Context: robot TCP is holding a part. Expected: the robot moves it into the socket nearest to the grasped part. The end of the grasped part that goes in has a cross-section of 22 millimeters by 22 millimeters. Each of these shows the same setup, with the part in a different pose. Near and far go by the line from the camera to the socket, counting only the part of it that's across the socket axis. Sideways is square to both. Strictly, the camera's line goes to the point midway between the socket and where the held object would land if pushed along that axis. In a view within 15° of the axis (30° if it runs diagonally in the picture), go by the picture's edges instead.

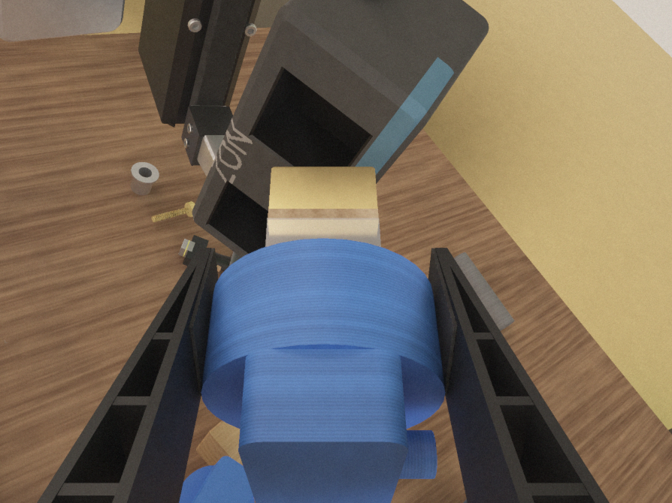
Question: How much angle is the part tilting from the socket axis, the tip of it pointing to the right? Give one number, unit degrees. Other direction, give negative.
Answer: -26.8

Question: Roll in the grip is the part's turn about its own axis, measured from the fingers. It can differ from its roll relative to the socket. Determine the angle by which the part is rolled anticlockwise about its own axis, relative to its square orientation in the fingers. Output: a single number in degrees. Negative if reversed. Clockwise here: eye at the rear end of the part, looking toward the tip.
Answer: 0.0
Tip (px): (323, 198)
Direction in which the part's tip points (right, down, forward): [0.00, -0.81, 0.59]

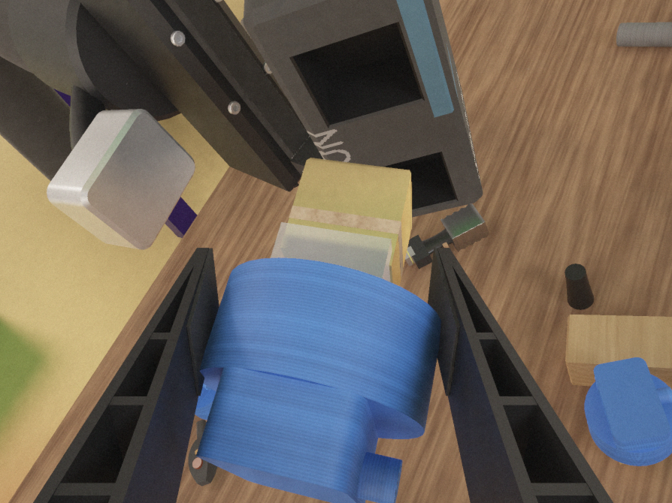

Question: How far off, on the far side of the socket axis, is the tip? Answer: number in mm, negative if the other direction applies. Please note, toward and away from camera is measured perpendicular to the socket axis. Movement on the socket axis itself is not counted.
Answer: 2.6

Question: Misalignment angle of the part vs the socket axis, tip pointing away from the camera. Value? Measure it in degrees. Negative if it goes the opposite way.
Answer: -4.6

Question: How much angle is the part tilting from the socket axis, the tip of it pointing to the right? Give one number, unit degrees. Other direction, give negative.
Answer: 16.2

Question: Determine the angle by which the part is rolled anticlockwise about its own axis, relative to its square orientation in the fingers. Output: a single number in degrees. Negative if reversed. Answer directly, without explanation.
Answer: 8.0
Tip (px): (363, 190)
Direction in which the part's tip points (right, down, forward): [0.24, -0.88, 0.40]

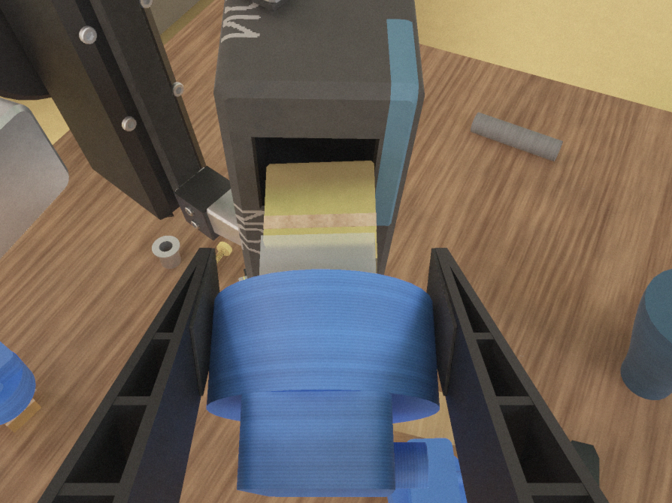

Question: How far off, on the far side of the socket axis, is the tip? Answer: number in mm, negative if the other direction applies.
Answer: 0.2

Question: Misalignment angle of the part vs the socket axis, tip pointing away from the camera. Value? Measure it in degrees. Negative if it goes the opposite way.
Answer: -6.8

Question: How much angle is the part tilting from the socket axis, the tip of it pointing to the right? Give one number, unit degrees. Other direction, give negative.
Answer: 0.0

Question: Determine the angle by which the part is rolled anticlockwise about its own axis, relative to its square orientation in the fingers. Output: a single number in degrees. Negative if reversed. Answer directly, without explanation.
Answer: 3.9
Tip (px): (323, 187)
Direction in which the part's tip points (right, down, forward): [0.00, -0.92, 0.39]

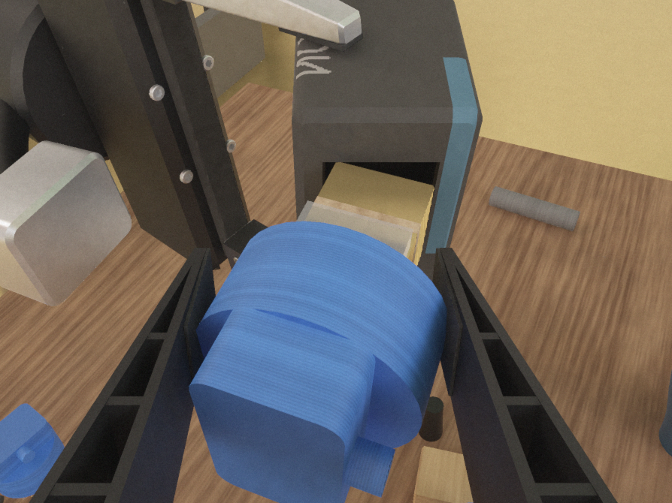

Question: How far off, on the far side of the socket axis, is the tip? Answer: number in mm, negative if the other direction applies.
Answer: -4.3

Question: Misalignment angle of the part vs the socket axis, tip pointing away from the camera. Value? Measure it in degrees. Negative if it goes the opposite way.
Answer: 4.7

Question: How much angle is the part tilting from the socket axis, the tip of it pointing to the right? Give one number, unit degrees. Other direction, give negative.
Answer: 20.0

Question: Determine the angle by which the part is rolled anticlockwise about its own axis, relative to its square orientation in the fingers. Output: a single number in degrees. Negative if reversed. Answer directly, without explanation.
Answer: -0.4
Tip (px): (381, 207)
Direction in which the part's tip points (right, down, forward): [0.35, -0.72, 0.60]

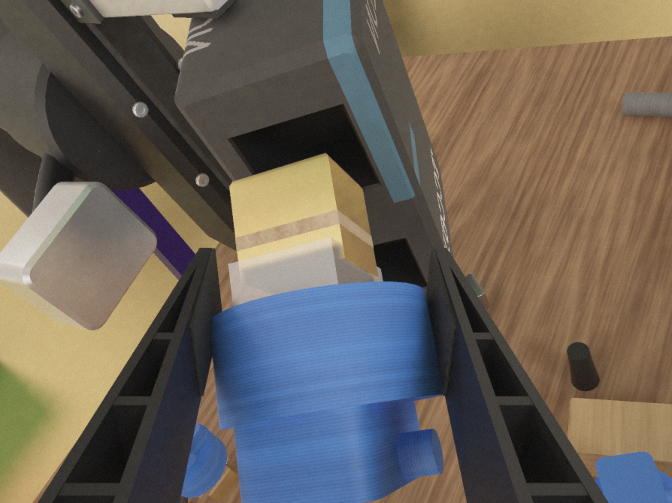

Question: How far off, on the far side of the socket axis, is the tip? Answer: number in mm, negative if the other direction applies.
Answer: 0.1

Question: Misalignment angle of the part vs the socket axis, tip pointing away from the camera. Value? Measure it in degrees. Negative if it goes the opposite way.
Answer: -19.8

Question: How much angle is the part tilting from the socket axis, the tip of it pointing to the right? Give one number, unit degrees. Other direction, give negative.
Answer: -9.4

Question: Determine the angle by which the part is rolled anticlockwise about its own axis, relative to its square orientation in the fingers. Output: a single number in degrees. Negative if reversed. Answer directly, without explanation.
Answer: 21.6
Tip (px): (298, 183)
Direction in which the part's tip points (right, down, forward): [-0.15, -0.95, 0.27]

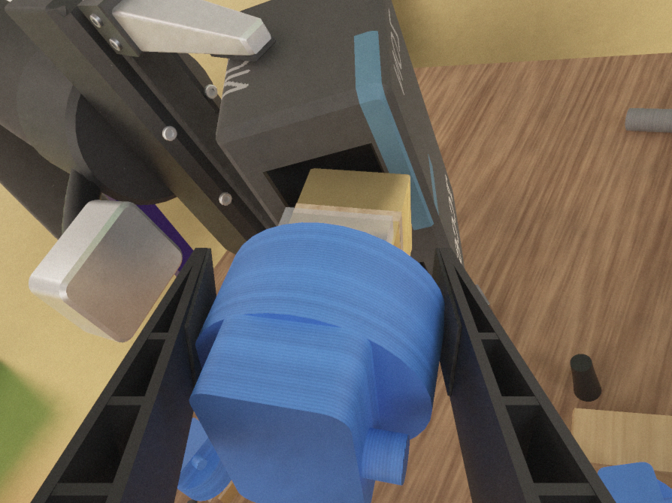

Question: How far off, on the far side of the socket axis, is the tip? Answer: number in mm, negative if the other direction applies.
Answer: -2.5

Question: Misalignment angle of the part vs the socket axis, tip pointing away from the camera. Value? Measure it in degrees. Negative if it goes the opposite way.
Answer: 6.0

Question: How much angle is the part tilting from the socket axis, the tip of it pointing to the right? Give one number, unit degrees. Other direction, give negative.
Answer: 13.3

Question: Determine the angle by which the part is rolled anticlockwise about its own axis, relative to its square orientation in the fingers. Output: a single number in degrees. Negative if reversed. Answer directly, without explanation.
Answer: 7.2
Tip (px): (364, 206)
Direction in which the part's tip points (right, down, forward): [0.24, -0.73, 0.64]

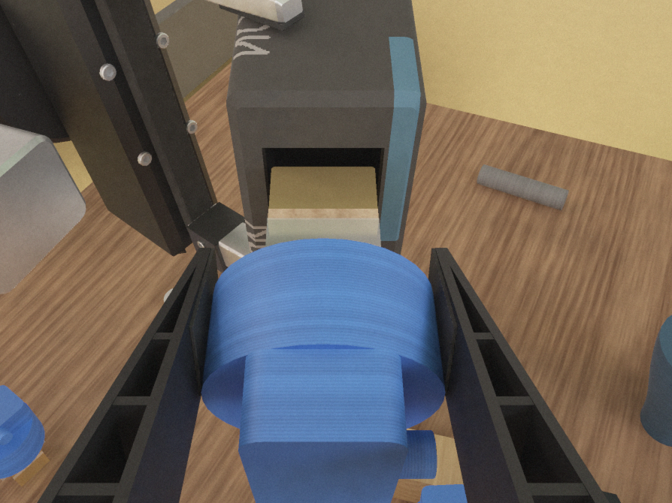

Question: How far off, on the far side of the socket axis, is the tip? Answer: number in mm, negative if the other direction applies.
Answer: 0.0

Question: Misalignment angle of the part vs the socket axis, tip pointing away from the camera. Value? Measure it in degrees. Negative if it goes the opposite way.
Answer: 0.0

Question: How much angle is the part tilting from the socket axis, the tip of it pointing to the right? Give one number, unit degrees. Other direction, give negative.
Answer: 0.0

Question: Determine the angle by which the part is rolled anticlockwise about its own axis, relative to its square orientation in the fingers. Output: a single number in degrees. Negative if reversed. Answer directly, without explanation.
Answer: 0.0
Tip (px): (323, 198)
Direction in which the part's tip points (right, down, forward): [0.00, -0.81, 0.59]

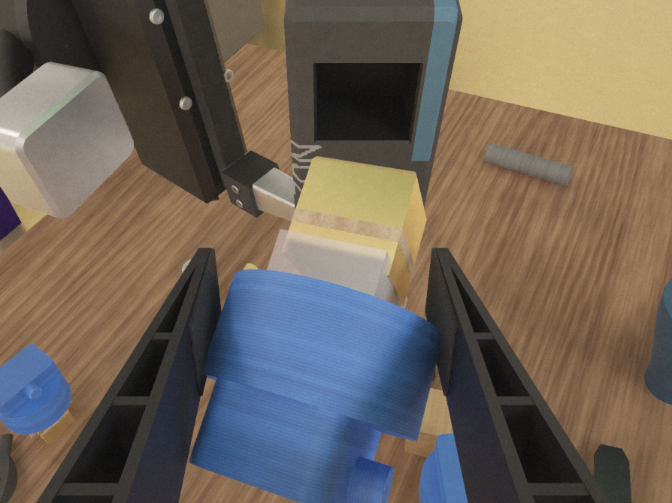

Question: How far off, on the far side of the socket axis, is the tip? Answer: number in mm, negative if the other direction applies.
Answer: -6.0

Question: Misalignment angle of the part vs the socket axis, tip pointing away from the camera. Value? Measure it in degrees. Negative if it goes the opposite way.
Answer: -18.1

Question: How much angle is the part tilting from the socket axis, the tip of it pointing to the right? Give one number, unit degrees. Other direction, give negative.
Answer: 18.6

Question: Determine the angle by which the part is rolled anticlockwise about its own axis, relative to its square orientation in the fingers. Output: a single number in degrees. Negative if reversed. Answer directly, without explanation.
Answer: 14.5
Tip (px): (373, 186)
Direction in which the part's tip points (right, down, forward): [0.29, -0.92, 0.26]
